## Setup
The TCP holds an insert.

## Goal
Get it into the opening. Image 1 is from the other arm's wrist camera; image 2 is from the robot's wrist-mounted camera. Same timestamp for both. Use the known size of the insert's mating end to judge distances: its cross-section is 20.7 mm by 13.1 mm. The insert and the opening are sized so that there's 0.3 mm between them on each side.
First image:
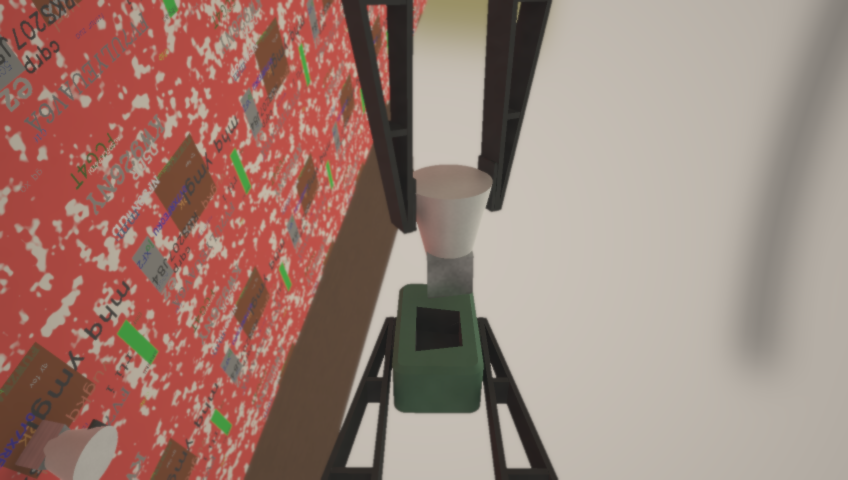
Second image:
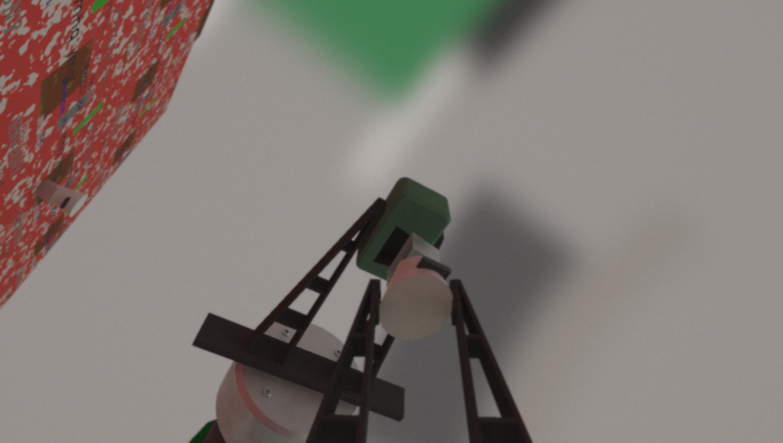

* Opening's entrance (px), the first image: [438, 327]
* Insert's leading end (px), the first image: [448, 280]
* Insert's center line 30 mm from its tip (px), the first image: [448, 186]
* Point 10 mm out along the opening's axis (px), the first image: [439, 300]
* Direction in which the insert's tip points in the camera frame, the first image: [0.02, 0.90, 0.43]
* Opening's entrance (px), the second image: [398, 250]
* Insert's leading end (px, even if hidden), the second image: [414, 257]
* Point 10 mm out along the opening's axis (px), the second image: [397, 264]
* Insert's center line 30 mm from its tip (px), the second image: [415, 305]
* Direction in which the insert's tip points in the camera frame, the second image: [0.02, -0.48, 0.88]
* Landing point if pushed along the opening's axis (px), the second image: [413, 240]
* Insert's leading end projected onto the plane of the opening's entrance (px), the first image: [447, 312]
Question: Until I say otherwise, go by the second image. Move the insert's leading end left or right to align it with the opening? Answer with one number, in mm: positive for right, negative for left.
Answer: -6
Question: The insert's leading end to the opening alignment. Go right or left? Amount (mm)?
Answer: Left, 6 mm
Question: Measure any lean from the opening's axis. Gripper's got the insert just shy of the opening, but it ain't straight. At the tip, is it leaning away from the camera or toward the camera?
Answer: Away
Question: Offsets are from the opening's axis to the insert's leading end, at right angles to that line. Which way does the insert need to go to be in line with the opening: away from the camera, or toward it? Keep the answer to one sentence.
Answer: It needs to go away from the camera.
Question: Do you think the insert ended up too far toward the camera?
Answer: Yes
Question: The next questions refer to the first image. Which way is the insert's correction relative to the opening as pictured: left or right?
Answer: Left
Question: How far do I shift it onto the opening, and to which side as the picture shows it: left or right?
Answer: 3 mm to the left
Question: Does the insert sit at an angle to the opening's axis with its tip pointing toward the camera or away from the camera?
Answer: Toward
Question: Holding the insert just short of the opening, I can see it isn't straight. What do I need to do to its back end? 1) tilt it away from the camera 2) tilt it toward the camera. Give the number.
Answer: 2
